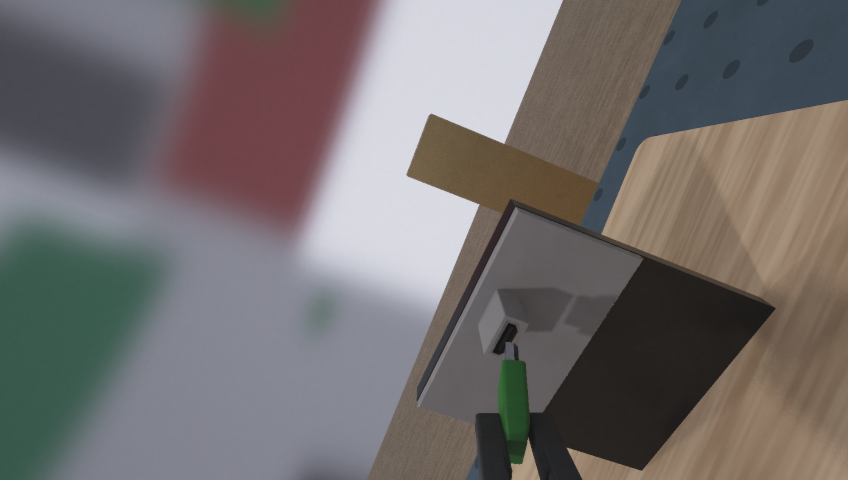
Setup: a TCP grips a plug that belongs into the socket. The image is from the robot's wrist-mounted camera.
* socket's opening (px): [506, 339]
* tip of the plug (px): [510, 354]
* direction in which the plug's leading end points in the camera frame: [0.12, -0.62, 0.78]
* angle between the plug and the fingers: 18°
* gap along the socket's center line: 8.7 mm
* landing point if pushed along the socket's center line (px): [506, 339]

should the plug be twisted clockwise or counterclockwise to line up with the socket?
clockwise

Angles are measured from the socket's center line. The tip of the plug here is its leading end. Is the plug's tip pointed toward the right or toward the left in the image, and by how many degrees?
Toward the right, 12°

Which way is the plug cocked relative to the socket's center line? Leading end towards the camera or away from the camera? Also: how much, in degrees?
13° towards

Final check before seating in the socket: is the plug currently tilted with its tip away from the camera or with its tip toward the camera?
It is tilted with its tip 13° toward the camera.
